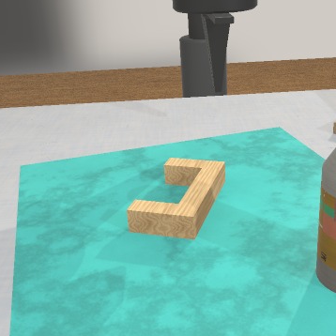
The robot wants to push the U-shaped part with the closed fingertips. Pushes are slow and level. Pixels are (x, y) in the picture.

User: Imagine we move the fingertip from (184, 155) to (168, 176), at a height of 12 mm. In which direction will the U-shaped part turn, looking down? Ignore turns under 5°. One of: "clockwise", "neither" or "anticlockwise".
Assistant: anticlockwise

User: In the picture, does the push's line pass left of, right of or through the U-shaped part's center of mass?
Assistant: Left of it

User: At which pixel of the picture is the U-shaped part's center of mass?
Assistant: (188, 194)
